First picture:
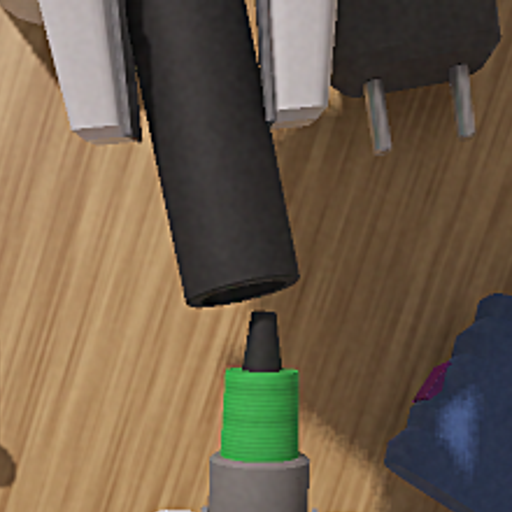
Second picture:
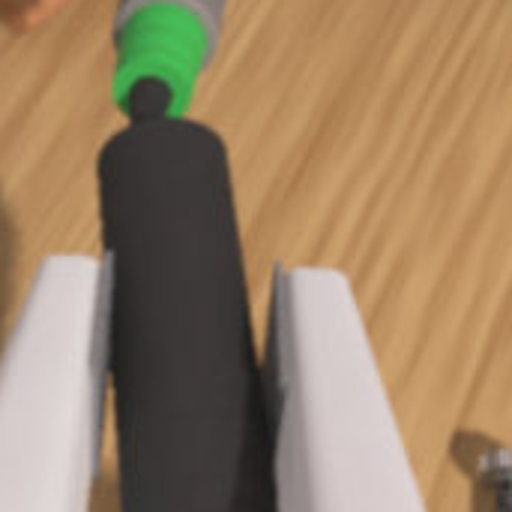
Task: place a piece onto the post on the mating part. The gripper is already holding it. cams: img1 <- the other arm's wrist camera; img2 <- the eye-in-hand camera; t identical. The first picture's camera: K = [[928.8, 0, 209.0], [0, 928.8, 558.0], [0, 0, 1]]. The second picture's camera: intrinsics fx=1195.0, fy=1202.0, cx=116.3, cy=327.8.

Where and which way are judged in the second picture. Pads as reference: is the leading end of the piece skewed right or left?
Left
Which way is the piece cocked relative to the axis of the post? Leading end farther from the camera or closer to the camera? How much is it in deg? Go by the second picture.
Closer, 8°
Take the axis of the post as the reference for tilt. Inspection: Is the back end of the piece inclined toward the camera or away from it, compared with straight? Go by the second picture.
The back end is inclined 8° away from the camera.
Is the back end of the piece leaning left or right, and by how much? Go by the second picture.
Right, 14°
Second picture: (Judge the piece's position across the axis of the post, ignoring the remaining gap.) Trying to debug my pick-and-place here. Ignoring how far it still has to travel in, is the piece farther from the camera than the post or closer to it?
Farther
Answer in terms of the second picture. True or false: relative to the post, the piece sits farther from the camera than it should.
True
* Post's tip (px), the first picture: [263, 311]
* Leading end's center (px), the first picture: [243, 293]
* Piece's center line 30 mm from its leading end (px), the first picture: [193, 51]
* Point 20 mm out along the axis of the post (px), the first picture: [268, 140]
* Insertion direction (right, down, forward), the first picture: [-0.01, 0.96, 0.29]
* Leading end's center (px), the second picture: [161, 160]
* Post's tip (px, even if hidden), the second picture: [141, 132]
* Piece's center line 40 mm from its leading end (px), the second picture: [197, 484]
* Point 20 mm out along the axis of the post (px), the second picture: [112, 254]
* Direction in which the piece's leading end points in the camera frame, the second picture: [-0.06, -0.84, 0.54]
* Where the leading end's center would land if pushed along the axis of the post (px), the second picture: [164, 148]
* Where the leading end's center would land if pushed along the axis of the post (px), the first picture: [242, 310]
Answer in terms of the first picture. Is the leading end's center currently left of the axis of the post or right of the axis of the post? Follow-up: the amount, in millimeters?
Left, 3 mm
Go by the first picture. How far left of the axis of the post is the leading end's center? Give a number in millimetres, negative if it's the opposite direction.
3
